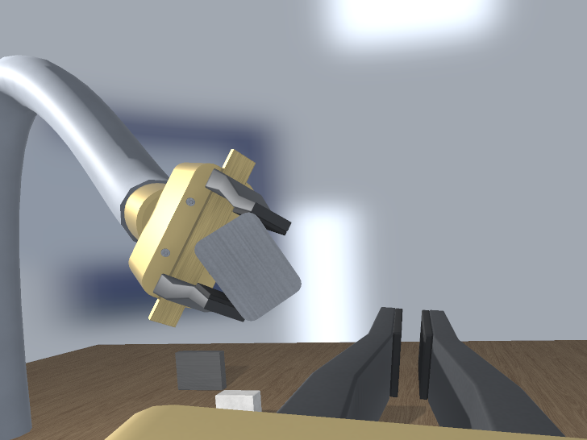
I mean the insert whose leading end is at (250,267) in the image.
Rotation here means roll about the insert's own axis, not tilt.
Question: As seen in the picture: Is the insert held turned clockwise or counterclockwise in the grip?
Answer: clockwise

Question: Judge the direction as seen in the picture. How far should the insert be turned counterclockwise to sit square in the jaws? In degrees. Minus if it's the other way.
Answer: +30

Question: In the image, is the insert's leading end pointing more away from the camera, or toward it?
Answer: toward

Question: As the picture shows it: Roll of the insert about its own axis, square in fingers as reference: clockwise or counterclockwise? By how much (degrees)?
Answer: clockwise, 30 degrees
